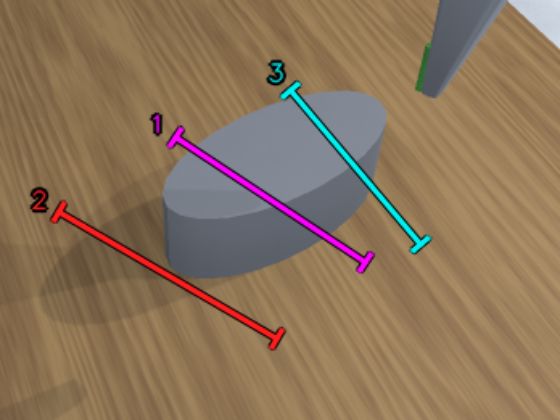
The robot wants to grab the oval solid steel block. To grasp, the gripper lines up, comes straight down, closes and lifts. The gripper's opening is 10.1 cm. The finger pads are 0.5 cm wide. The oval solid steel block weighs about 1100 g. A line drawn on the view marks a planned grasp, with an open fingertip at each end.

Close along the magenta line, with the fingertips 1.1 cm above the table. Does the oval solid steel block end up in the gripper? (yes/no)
yes
